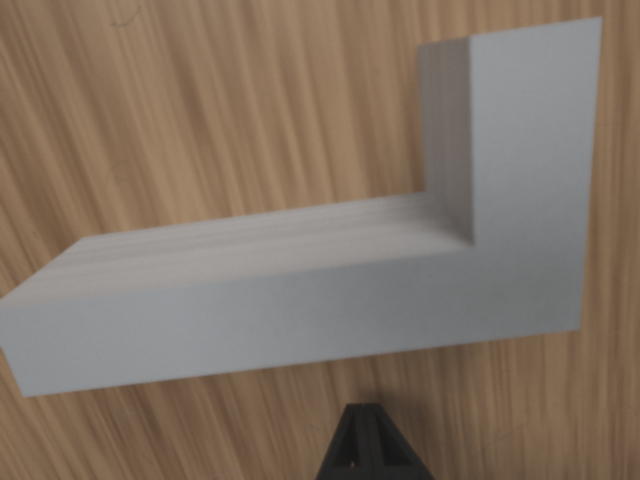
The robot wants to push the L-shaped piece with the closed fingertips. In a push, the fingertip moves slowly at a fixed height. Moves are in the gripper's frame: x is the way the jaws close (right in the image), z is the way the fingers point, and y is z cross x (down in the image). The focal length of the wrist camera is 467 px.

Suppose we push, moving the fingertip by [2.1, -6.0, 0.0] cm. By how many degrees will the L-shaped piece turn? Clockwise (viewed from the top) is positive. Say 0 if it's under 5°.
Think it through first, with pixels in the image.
The push goes from [362, 428] to [476, 184].
In the image, it goes mostly up.
The center of mass is at [335, 243]. Projected to the push's height, it's at [334, 235].
The push's line passes right of the center of mass.
Pushing up, right of the center of mass, turns it counterclockwise.
Answer: -26
